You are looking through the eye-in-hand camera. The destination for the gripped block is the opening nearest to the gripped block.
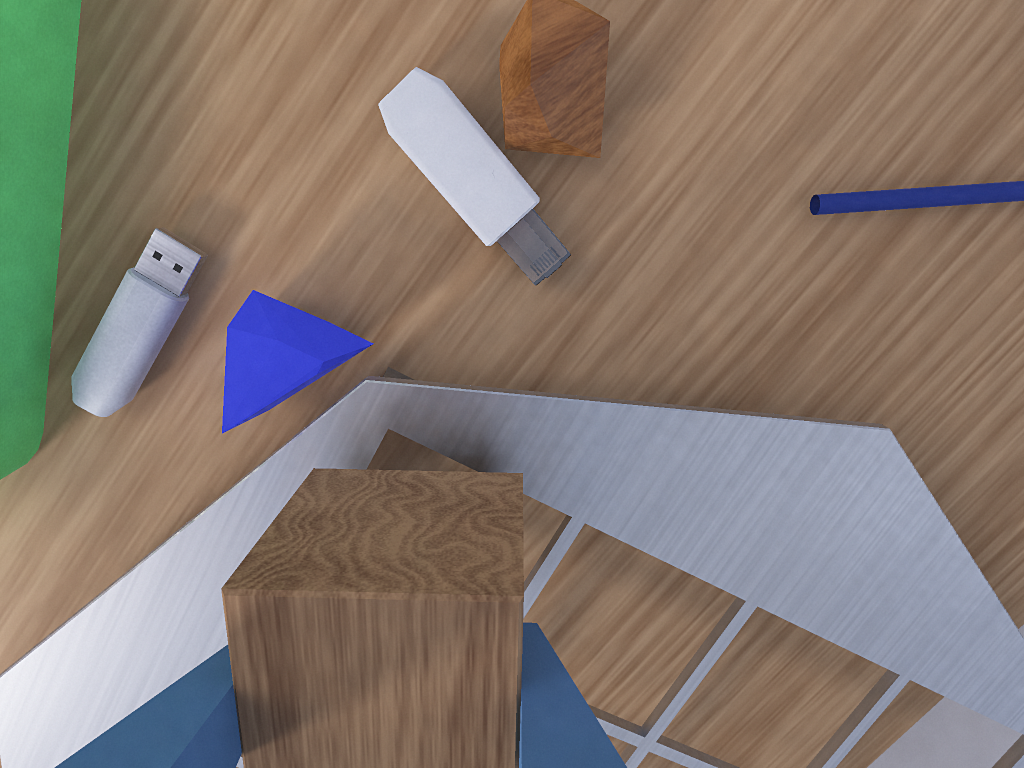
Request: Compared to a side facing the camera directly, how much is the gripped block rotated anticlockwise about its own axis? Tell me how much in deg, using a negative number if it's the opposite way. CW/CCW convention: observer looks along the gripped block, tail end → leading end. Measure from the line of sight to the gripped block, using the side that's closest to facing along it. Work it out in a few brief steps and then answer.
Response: Across its leading end, its midline runs from (324, 558) to (517, 563)
Square to the camera, that would run from (325, 537) to (513, 584)
So it's rolled about 15° anticlockwise
Answer: 15

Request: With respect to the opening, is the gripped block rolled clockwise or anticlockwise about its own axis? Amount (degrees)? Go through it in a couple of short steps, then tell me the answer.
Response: Across its leading end, its midline runs from (324, 558) to (517, 563)
Matched to the opening, that would run from (332, 518) to (505, 602)
So it's rolled about 28° anticlockwise
Answer: Anticlockwise, 28°

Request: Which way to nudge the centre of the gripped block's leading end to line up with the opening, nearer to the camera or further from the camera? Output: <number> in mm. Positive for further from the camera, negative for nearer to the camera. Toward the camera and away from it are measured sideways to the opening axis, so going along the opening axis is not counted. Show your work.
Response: Leading end at (420, 561), opening at (435, 556)
Gap along the axis ≈ 10.2 mm
Pushed straight in, it lands at (423, 538)
Its miss has a component of 16.4 px nearer to the camera
Scale that way ≈ 3.5 px/mm
Offset = 16.4 / 3.5 = 4.7 mm
Answer: 4.7
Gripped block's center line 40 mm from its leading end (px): (386, 686)
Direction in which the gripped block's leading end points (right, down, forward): [0.01, -0.28, 0.96]
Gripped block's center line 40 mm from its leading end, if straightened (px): (403, 687)
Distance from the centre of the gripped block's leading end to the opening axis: 5.7 mm
